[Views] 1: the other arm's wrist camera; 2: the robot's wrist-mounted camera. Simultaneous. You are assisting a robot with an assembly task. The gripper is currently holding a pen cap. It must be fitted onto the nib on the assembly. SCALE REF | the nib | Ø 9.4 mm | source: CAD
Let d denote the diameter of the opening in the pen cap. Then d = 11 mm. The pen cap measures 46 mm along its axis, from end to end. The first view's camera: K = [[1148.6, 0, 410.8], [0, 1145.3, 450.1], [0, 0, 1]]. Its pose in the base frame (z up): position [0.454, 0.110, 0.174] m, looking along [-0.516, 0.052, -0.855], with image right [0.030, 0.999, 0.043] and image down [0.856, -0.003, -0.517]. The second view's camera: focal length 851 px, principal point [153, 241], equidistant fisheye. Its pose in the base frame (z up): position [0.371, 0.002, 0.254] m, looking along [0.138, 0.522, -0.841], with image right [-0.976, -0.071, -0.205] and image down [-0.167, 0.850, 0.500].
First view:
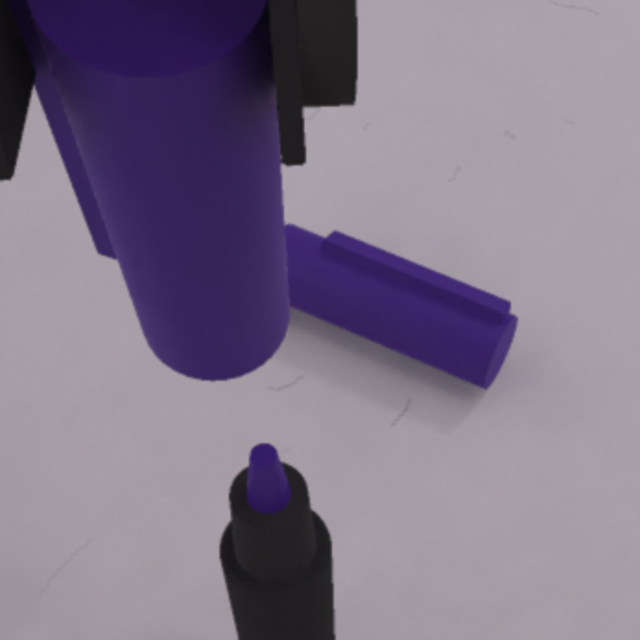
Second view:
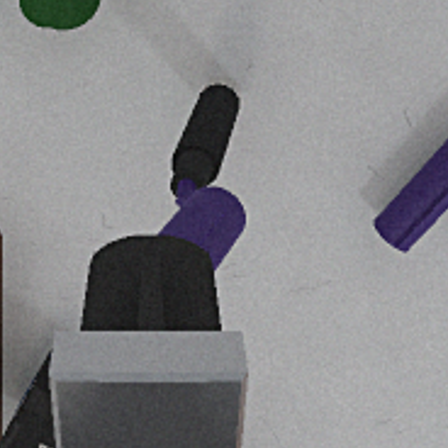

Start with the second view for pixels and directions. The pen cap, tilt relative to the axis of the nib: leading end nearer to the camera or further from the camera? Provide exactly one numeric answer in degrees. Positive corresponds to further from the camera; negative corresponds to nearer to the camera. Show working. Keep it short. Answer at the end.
Leading end at [216, 213]
10 mm back along its center line: [200, 234]
If it were straight, that would be at [210, 235]
The difference has a component of 2.5 px further from the camera
At about 3.93 px/mm, that's 2.5 / 3.93 = 0.6 mm
Its rear end leans asin(0.6 / 10) = 3° that way, so its leading end points nearer to the camera
Answer: -3

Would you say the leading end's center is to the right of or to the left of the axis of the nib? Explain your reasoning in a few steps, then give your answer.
Leading end at [216, 213], nib at [181, 202]
Gap along the axis ≈ 10.5 mm
Pushed straight on, it lands at [222, 193]
Its miss has a component of 36.4 px to the right
Scale that way ≈ 4.16 px/mm
Offset = 36.4 / 4.16 = 8.8 mm
Answer: right

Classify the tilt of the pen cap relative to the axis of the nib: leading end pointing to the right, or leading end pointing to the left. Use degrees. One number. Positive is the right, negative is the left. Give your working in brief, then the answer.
Leading end at [216, 213]
10 mm back along its center line: [200, 234]
If it were straight, that would be at [210, 235]
The difference has a component of 9.3 px to the left
At about 4.58 px/mm, that's 9.3 / 4.58 = 2.0 mm
Its rear end leans asin(2.0 / 10) = 12° that way, so its leading end points to the right
Answer: 12

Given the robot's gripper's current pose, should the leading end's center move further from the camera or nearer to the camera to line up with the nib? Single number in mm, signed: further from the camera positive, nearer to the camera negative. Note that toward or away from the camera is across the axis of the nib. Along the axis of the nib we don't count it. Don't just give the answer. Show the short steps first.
The second view: leading end at [216, 213], nib at [181, 202]
The first view: leading end at [215, 314], nib at [263, 454]
Let g be the gap along the axis, d the offset away from the second view's camera, and s the offset to the right in the second view
s ≈ 8.7 mm
In the second view it looks -0.4 mm out along the axis: 0.49 g + 0.87 d - 0.04 s = -0.4
In the first view it looks 14.2 mm out along the axis: 0.52 g - 0.28 d + 0.81 s = 14.2
Solving: g = 10.5 mm, d = -6.0 mm
Answer: 6.0
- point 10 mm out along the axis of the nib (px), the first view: [256, 400]
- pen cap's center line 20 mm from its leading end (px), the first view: [194, 206]
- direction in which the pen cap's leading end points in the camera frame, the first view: [-0.07, 0.32, 0.94]
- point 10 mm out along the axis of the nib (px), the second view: [173, 222]
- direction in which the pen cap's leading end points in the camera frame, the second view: [0.41, -0.47, 0.78]
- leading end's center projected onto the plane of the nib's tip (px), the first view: [226, 375]

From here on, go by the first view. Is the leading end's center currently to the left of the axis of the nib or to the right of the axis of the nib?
left

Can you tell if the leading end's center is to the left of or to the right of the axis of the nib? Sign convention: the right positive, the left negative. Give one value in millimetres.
-2.6
